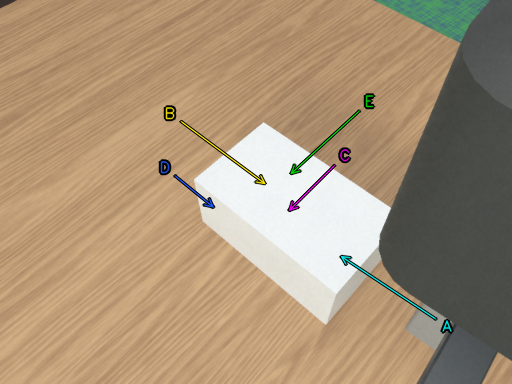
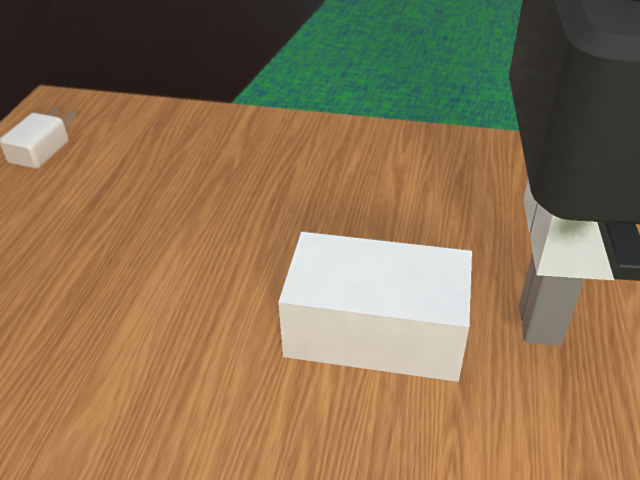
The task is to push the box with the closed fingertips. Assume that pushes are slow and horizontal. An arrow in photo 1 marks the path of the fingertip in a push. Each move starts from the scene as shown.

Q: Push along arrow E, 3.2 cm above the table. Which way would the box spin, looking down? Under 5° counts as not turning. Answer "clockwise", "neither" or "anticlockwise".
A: anticlockwise

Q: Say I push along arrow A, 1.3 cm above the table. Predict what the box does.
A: It slides along with almost no turn.

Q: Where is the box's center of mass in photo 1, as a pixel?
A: (293, 219)

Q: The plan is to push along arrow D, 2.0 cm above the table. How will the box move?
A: It slides, and turns counterclockwise by about 10° (seen from above).
